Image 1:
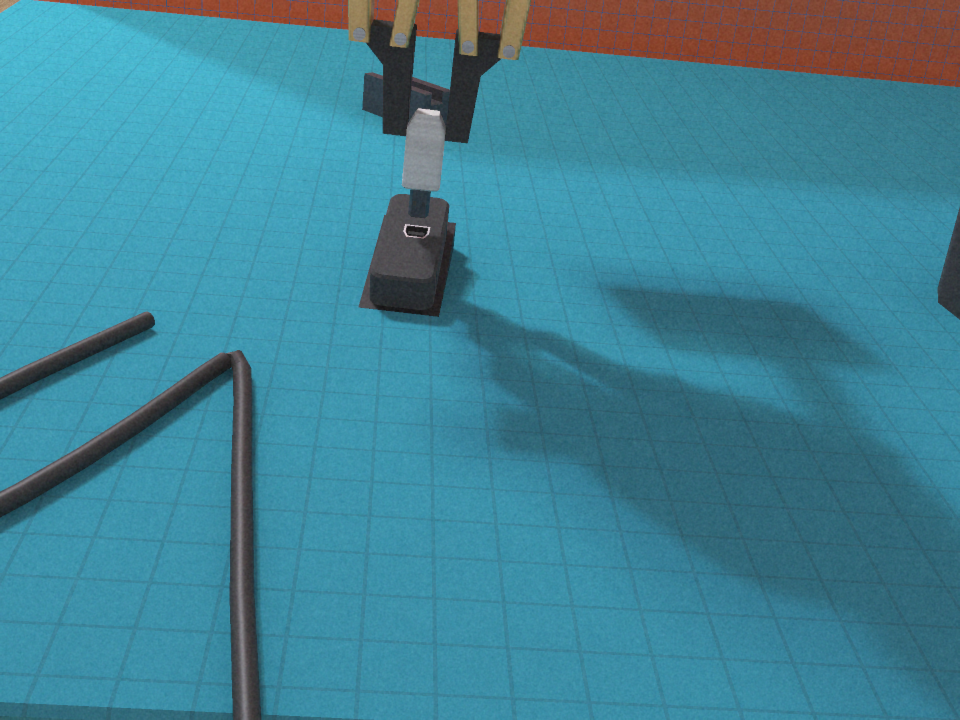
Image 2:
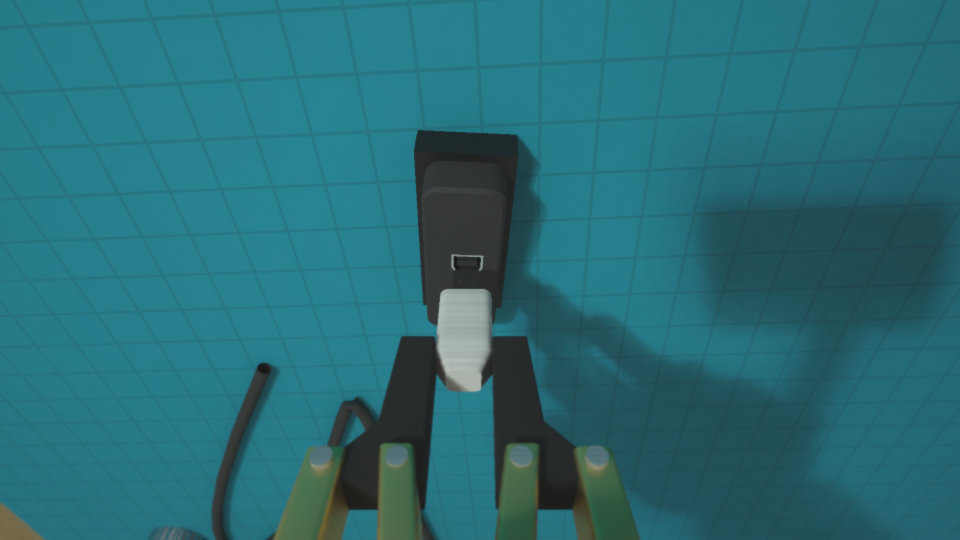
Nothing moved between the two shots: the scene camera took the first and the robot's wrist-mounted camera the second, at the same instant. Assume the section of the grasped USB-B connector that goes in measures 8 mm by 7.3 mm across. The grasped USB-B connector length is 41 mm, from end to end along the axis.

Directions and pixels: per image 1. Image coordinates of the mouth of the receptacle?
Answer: (416, 231)
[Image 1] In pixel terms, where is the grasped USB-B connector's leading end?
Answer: (418, 214)
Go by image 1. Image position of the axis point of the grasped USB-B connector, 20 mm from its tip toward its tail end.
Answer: (422, 165)
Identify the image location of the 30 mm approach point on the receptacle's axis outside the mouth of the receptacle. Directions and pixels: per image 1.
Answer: (421, 163)
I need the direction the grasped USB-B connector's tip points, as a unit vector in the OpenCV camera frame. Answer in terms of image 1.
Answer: [-0.11, 0.89, 0.43]
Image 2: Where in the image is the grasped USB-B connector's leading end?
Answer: (466, 278)
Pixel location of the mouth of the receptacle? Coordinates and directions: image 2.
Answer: (467, 265)
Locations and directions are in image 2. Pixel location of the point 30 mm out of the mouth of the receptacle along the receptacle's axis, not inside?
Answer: (463, 342)
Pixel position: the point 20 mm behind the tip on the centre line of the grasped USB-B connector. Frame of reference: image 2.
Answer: (465, 323)
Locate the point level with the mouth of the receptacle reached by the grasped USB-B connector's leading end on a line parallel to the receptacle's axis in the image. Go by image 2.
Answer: (467, 262)
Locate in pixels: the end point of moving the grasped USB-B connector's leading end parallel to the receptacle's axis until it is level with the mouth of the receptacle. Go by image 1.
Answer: (417, 230)
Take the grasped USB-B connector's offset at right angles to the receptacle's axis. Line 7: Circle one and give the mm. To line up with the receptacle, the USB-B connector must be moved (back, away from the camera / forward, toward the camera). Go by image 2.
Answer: Back, away from the camera, 1.3 mm
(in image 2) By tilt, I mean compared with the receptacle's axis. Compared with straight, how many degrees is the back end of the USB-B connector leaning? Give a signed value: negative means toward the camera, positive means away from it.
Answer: -10°
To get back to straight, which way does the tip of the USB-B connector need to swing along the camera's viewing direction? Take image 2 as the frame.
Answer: Toward the camera
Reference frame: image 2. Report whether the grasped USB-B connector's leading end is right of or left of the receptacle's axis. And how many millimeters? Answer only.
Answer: 0.1 mm right
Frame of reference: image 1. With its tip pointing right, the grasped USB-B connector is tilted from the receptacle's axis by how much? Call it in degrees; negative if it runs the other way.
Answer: -1
